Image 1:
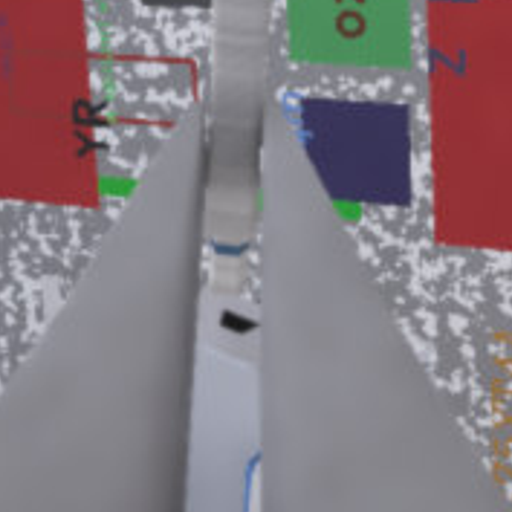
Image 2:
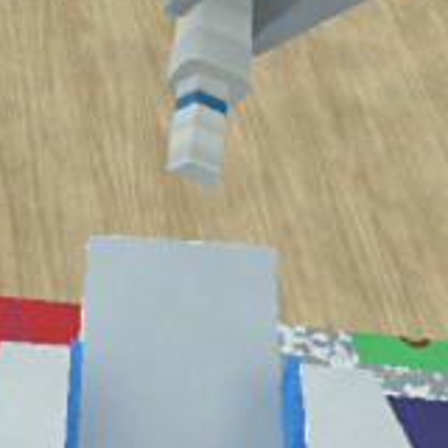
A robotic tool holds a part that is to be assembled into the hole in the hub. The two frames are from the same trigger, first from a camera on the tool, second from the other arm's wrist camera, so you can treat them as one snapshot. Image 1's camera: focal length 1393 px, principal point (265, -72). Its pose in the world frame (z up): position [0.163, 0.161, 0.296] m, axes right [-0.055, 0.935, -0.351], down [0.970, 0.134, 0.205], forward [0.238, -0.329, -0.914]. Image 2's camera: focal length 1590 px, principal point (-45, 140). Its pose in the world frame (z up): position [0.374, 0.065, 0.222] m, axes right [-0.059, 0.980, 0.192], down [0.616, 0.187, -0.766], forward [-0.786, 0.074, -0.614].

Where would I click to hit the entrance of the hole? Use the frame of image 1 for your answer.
(236, 323)
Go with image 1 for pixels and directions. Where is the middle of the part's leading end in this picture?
(225, 291)
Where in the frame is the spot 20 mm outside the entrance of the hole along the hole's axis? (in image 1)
(232, 209)
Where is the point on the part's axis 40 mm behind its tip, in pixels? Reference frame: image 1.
(240, 45)
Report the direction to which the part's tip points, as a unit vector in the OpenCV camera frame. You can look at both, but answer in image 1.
[-0.06, 0.89, 0.45]
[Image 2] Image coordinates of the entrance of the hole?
(179, 279)
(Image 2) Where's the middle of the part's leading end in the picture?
(198, 174)
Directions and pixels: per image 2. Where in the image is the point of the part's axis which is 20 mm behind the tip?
(214, 25)
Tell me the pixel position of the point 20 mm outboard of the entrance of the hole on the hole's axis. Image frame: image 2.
(181, 116)
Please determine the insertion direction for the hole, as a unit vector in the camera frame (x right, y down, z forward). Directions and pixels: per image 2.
[-0.10, 0.76, -0.64]
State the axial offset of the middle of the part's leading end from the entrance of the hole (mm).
9.3 mm
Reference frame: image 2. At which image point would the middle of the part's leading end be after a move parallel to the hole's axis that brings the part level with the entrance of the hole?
(198, 254)
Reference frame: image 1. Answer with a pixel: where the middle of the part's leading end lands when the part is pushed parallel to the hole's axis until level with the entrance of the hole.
(227, 343)
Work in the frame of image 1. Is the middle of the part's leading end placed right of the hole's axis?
No
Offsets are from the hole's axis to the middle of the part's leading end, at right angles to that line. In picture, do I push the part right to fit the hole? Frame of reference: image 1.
Yes
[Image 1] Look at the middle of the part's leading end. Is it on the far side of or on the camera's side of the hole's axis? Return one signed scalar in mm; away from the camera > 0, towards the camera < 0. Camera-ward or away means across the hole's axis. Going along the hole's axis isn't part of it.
-4.1
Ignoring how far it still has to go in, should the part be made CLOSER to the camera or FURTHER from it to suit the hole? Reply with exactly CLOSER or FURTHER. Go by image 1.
FURTHER
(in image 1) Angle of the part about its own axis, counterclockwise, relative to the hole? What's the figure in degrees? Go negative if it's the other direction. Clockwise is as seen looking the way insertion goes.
23.6
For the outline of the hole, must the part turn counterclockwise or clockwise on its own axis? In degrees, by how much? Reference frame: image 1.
Clockwise, 23.6°
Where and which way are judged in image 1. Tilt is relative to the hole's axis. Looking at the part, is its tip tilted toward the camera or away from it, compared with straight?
away
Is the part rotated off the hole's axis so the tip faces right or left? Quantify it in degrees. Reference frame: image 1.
Left, 4.5°
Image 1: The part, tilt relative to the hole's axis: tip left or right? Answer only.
Left
